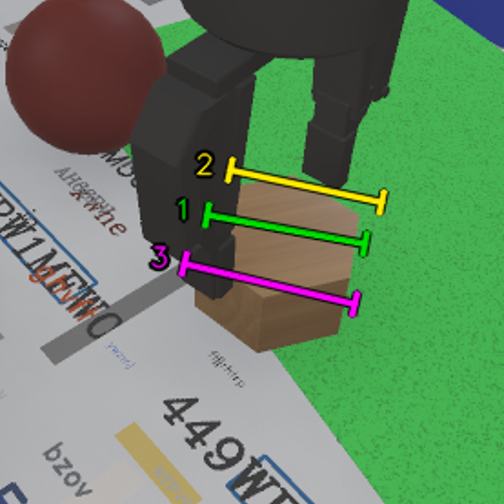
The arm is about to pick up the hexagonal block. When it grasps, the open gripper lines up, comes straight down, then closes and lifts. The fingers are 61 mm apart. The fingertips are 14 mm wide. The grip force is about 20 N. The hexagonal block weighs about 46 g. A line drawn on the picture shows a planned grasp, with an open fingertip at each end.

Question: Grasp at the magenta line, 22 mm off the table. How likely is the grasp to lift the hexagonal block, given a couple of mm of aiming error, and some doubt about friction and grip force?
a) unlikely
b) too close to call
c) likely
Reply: c
